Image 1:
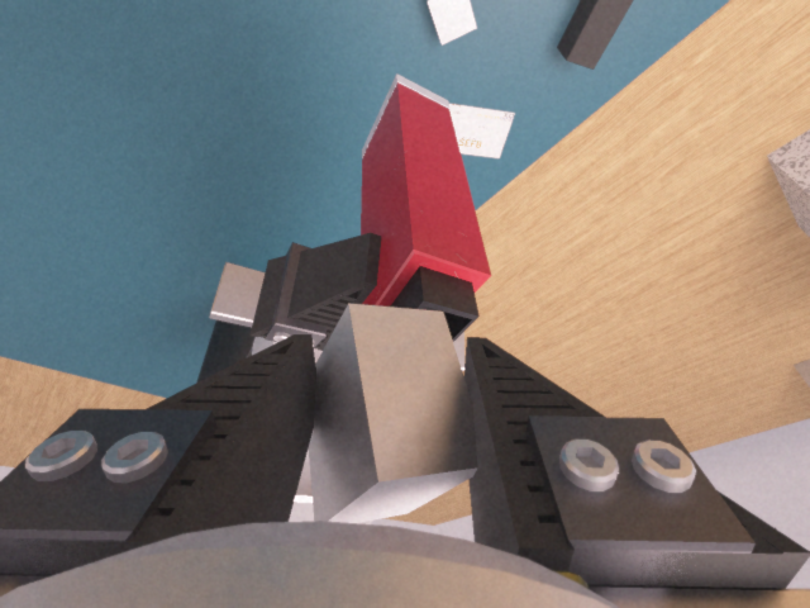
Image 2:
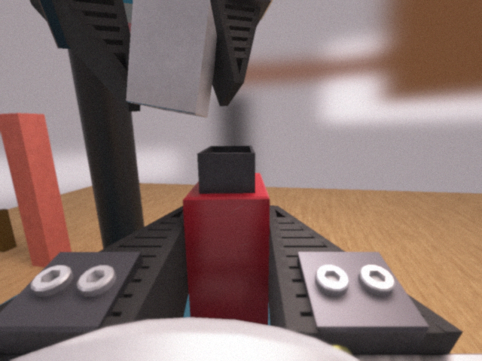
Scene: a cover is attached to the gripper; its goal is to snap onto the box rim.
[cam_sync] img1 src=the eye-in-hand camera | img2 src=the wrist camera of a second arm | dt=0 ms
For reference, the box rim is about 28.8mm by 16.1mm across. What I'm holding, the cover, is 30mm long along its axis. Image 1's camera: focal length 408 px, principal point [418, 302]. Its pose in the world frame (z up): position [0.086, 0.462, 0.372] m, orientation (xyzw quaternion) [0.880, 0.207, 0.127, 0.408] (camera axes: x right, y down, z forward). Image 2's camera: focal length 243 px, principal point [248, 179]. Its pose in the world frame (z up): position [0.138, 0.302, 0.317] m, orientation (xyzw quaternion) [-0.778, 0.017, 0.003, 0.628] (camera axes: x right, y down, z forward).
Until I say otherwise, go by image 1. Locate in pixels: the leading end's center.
[368, 350]
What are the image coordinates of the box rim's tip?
[424, 339]
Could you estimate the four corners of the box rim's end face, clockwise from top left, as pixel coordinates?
[423, 300], [479, 316], [424, 370], [375, 360]
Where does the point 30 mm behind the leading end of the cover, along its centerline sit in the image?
[395, 499]
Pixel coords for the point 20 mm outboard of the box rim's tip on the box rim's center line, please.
[431, 410]
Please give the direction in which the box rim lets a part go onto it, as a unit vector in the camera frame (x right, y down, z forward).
[-0.07, -0.78, 0.63]
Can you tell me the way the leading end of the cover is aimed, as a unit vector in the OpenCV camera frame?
[-0.23, -0.81, 0.55]
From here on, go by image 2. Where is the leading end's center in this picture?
[174, 111]
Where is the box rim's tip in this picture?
[229, 148]
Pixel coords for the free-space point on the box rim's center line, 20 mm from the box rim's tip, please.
[227, 85]
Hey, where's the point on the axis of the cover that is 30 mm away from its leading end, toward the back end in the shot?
[184, 18]
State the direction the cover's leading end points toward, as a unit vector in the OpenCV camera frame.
[-0.17, 0.96, 0.20]
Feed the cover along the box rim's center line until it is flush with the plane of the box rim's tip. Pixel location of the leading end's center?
[177, 147]
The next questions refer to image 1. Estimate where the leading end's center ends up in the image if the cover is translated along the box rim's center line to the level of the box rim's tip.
[368, 304]
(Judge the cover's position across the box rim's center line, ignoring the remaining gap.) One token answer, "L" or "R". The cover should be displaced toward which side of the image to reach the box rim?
R
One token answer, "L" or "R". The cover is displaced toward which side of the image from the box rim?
L
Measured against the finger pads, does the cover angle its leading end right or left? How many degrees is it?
Left, 14°
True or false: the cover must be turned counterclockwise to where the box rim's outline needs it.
False
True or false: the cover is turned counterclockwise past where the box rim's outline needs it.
True
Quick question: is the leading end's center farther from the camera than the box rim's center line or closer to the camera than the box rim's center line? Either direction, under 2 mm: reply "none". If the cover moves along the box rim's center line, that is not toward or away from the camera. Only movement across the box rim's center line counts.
Closer
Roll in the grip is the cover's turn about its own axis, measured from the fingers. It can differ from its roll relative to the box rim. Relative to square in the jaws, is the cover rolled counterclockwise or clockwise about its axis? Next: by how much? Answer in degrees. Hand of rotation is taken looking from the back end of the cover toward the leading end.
Clockwise, 27°
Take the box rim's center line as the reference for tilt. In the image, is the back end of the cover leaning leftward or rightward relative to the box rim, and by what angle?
Rightward, 9°
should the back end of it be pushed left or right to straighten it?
left
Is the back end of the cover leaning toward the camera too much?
No
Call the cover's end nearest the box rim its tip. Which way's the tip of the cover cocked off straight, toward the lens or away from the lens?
Toward
